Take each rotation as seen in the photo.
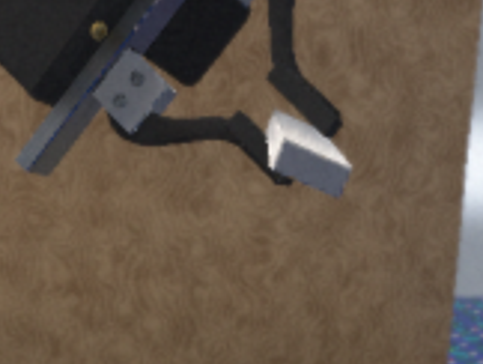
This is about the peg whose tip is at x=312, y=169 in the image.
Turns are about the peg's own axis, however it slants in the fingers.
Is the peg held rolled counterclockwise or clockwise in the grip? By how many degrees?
counterclockwise, 20 degrees
